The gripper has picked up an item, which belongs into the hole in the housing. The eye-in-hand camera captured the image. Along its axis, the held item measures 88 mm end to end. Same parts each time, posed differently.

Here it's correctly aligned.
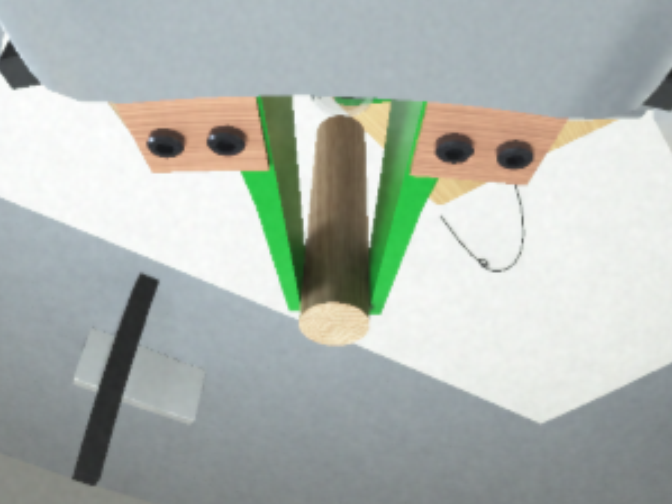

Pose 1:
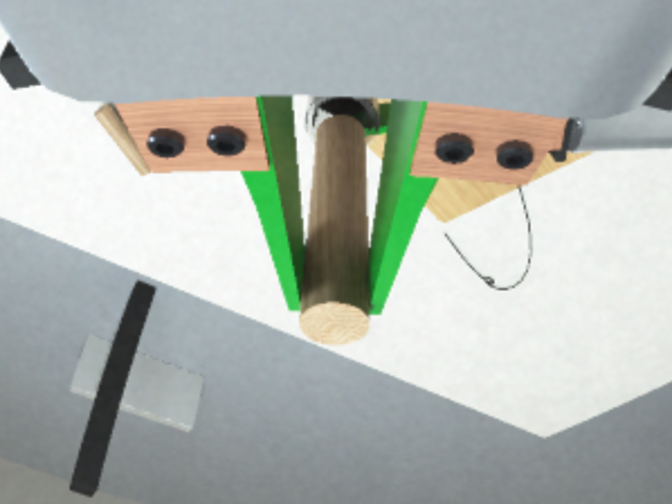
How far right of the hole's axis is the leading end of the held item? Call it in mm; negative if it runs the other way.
-0.3
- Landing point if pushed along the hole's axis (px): (340, 135)

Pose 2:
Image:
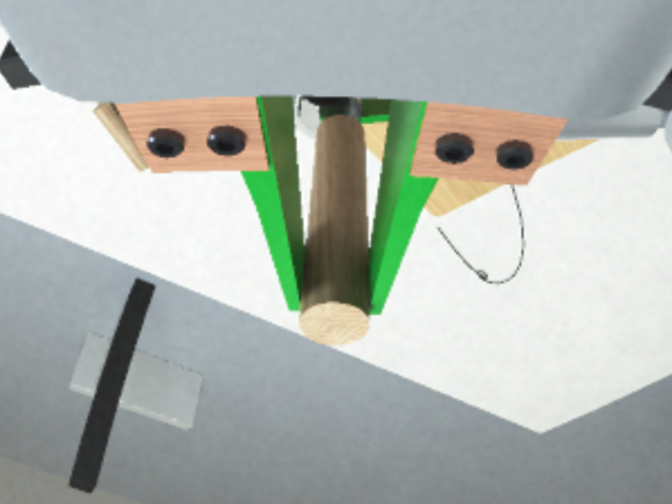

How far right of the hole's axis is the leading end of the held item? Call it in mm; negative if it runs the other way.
6.2
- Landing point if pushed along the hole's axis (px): (341, 119)

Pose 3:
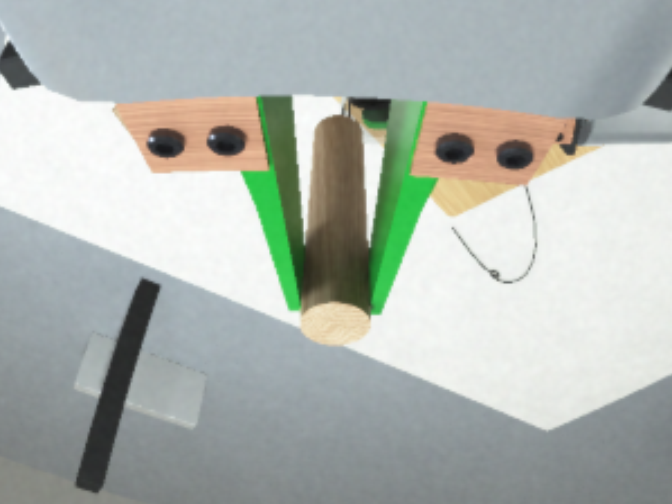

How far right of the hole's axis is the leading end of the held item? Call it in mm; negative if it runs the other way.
-14.5
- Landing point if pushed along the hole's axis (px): (339, 112)
